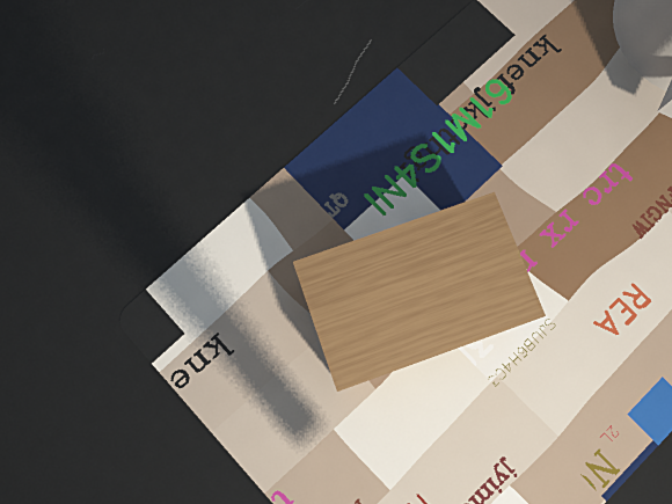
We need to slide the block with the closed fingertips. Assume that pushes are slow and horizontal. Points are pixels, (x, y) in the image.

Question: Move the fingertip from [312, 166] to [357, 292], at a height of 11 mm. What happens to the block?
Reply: It slides, and turns counterclockwise by about 25° (seen from above).
